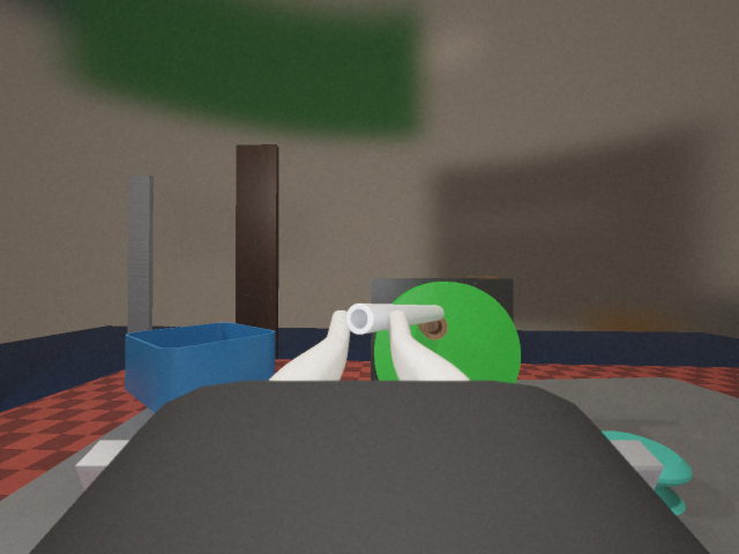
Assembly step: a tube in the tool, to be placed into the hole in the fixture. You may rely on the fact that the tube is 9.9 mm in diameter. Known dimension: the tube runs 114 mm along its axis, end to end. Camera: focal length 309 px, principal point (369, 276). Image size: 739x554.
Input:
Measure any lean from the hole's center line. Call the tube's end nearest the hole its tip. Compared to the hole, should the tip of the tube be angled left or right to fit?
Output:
Left.
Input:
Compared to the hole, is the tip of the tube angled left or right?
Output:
Right.
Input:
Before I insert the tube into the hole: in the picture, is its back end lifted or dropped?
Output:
Lifted
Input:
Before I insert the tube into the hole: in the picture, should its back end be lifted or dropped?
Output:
Dropped
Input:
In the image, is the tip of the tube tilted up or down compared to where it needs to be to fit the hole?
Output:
down
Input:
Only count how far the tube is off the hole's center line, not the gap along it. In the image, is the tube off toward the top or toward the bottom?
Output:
Top
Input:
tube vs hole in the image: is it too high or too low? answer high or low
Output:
high
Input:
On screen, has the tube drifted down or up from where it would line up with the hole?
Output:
Up
